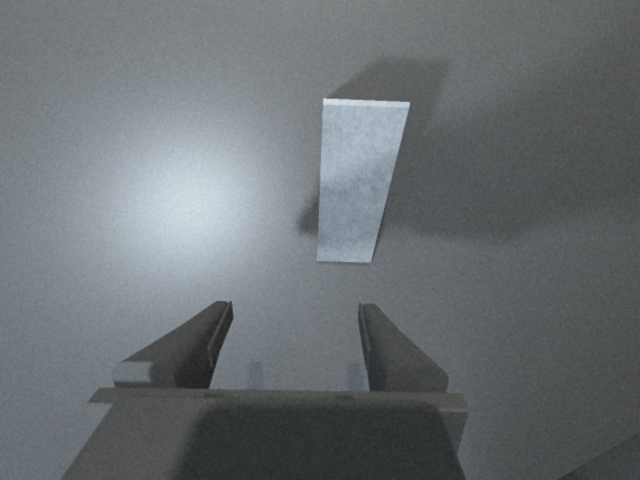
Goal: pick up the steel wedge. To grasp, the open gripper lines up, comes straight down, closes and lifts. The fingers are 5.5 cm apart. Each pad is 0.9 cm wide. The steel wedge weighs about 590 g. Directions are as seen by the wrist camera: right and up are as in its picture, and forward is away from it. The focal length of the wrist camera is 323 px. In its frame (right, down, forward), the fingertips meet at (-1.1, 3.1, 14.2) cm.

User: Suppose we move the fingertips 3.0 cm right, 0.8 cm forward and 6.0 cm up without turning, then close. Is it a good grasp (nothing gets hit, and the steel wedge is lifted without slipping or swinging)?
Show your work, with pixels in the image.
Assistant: Open fingertips: (302, 175) and (421, 177)
Their height above the table: 3.2 cm
Way in: clear.
The fingers overlap it by 0.2 cm from their tips.
Width at the pads: 3.2 cm
Once gripped, the pads press on it head-on.
Weight: about 590 g
Center of mass: (353, 169), 0.3 cm horizontally from the middle of where it's gripped
The pads can hold that.
Answer: Yes

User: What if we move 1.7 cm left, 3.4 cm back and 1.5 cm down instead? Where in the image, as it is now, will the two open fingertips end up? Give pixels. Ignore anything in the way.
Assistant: (154, 375) and (318, 378)

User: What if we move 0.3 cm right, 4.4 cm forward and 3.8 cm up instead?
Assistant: (258, 226) and (354, 227)

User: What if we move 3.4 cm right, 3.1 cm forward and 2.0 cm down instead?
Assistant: (311, 334) and (414, 336)

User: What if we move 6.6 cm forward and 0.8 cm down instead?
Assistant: (260, 300) and (346, 301)
